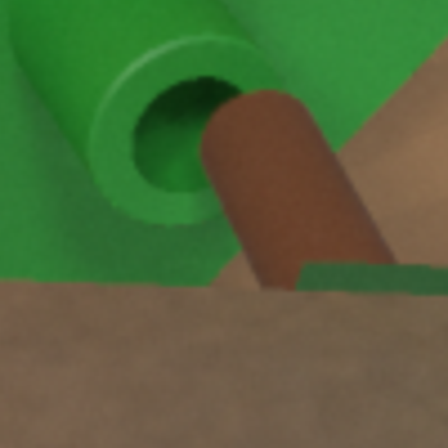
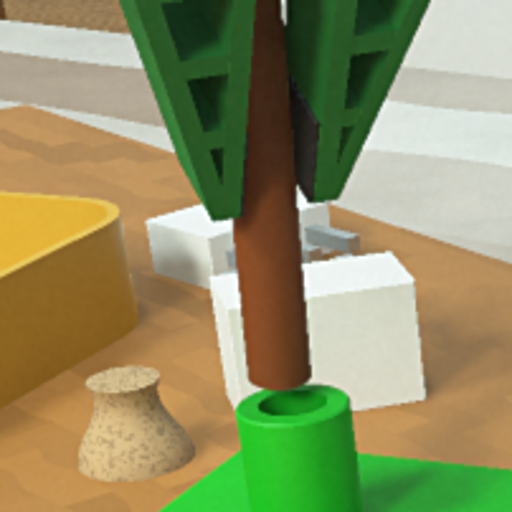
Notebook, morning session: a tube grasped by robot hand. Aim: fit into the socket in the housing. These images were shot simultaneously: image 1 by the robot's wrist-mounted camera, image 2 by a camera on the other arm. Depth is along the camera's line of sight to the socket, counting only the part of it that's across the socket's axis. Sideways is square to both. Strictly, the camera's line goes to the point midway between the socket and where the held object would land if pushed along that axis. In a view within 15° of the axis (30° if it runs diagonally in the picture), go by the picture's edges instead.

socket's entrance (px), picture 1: (193, 136)
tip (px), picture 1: (258, 143)
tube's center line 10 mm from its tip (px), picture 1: (293, 209)
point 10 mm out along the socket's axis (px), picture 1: (239, 197)
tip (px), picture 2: (279, 375)
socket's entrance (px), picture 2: (292, 403)
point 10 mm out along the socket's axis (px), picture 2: (284, 343)
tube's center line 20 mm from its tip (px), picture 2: (269, 259)
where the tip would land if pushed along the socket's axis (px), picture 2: (282, 394)
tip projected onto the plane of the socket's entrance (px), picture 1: (243, 124)

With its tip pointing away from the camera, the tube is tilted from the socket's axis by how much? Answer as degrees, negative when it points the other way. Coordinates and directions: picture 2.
7

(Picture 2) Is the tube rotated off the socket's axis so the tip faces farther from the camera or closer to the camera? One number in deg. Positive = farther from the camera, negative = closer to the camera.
7

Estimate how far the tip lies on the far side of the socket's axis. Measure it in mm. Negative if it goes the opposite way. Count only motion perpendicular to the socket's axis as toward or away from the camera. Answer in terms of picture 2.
4

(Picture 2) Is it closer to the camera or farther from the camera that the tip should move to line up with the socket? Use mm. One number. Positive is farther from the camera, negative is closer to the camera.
-4

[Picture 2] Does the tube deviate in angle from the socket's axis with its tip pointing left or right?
left

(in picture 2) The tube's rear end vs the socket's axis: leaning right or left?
right
